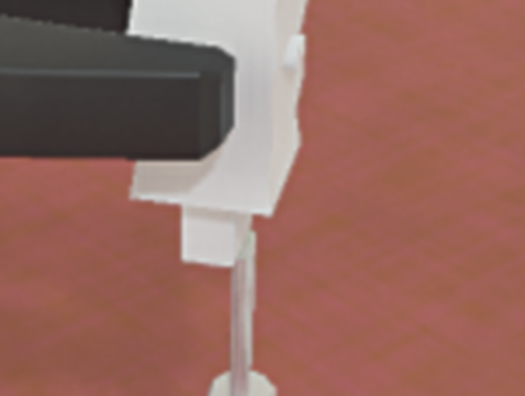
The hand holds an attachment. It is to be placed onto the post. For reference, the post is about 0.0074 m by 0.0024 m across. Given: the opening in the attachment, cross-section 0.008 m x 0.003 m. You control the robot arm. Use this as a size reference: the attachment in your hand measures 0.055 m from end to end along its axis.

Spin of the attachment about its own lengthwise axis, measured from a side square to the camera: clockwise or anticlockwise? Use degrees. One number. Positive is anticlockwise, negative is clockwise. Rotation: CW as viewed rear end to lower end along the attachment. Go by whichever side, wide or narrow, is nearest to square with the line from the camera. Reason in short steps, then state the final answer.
Across its lower end, its midline runs from (191, 238) to (242, 244)
Square to the camera, that would run from (190, 241) to (243, 241)
So it's rolled about 13° clockwise
=> -13
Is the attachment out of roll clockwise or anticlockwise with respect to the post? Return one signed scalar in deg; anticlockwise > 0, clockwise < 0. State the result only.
-5
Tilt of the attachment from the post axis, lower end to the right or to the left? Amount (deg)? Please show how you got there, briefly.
Lower end at (217, 241)
30 mm back along its center line: (220, 22)
If it were straight, that would be at (220, 22)
The difference has a component of 0.0 px to the left
At about 8.53 px/mm, that's 0.0 / 8.53 = 0.0 mm
Its rear end leans asin(0.0 / 30) = 0° that way
=> 0 degrees
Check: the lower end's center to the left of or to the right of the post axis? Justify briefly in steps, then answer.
Lower end at (217, 241), post at (243, 243)
Gap along the axis ≈ 0.2 mm
Pushed straight on, it lands at (217, 242)
Its miss has a component of 26.6 px to the left
Scale that way ≈ 7.76 px/mm
Offset = 26.6 / 7.76 = 3.4 mm
=> left
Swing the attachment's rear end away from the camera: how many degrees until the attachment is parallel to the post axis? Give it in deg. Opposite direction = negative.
0
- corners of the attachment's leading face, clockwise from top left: (202, 215), (252, 222), (232, 268), (180, 261)
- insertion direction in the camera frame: [-0.01, 0.84, 0.54]
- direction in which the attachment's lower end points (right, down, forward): [-0.01, 0.84, 0.54]
